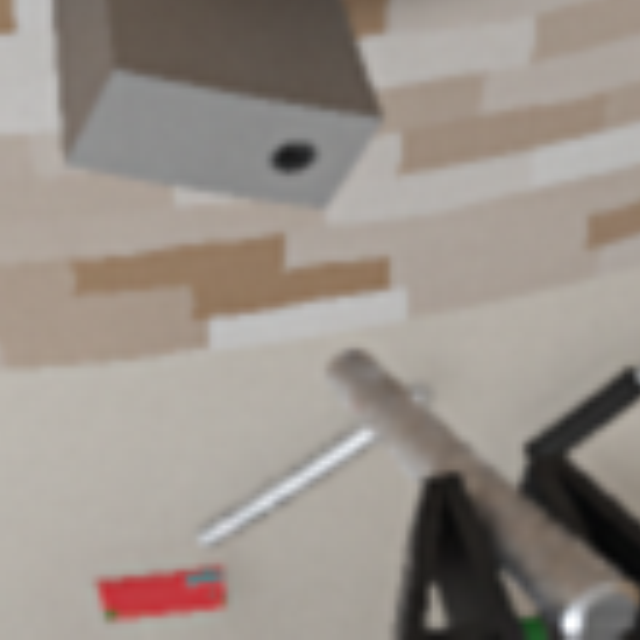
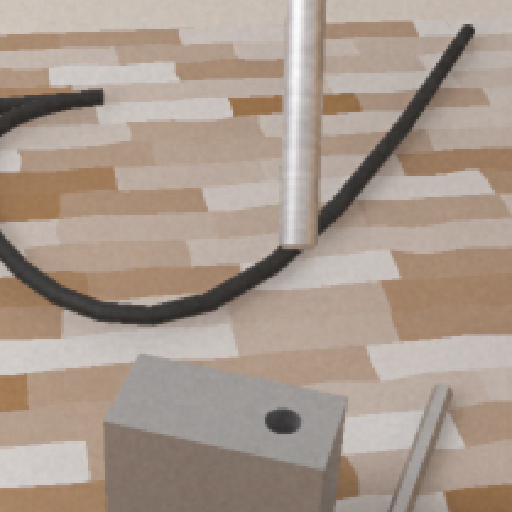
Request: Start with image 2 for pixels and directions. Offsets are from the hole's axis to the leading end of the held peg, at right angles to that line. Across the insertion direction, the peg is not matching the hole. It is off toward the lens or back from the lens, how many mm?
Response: Toward the lens, 1.0 mm.
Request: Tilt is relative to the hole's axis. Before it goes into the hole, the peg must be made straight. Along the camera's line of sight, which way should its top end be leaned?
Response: Toward the camera
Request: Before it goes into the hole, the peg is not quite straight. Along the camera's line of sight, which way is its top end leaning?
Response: Away from the camera
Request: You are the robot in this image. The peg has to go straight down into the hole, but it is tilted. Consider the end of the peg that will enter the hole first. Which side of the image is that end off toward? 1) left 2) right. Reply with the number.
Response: 2
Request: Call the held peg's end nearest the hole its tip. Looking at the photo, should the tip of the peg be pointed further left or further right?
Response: It should be pointed further left.
